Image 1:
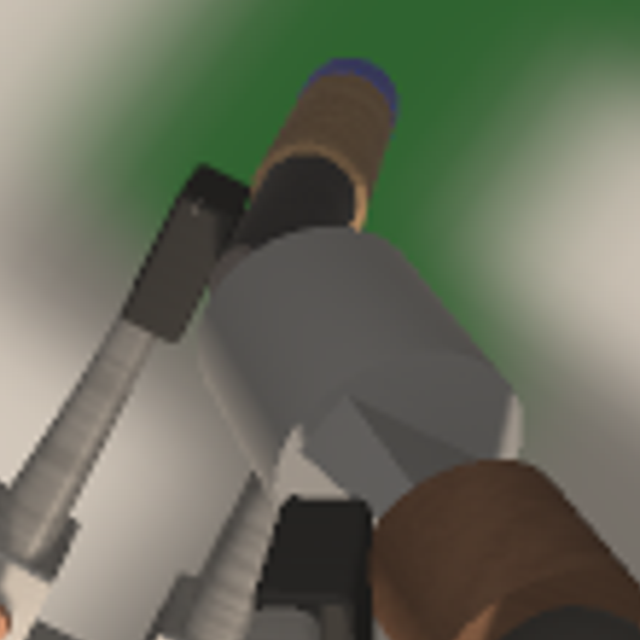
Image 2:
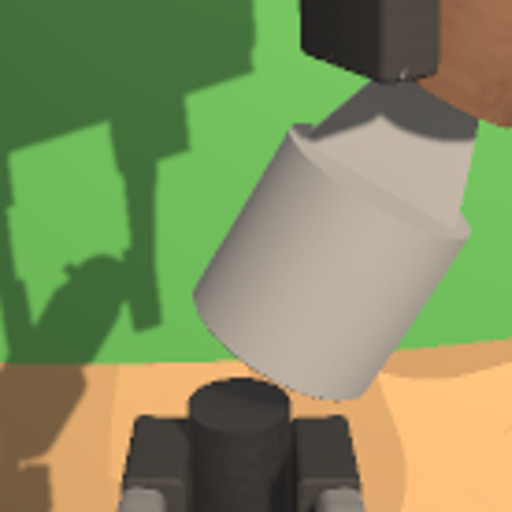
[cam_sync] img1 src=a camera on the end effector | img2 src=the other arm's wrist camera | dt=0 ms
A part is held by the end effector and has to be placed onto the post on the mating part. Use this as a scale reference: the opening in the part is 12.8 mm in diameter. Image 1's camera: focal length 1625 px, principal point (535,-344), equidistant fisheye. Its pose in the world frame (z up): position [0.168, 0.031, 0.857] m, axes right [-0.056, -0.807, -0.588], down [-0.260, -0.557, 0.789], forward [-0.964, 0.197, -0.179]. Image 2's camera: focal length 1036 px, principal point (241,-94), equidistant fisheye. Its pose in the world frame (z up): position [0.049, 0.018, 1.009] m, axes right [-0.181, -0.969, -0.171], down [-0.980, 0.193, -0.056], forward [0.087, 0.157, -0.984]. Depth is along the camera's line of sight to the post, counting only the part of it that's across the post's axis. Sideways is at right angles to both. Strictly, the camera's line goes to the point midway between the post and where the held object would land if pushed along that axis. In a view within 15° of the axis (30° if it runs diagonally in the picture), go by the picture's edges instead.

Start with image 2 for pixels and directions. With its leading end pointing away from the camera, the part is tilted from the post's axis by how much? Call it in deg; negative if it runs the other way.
-1
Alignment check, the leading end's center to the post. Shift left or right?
left
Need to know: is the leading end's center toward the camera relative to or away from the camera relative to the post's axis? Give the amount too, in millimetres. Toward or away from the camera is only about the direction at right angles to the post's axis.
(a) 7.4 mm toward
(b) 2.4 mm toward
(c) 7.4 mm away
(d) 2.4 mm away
d
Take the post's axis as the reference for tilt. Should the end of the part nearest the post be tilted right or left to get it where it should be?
right
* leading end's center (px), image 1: (310,326)
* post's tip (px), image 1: (265,296)
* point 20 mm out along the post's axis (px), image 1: (232,371)
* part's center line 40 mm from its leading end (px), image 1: (491,585)
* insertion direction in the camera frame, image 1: [-0.01, 0.03, 1.00]
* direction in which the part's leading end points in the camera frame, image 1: [-0.46, -0.19, 0.87]
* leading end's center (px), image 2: (281,337)
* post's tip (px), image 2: (238,403)
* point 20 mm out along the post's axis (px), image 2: (234,251)
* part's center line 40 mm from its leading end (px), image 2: (462,42)
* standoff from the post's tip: 7.6 mm
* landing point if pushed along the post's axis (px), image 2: (281,391)
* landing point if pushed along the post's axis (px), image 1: (320,299)
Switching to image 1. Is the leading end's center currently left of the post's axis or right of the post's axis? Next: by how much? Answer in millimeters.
right, 5.3 mm
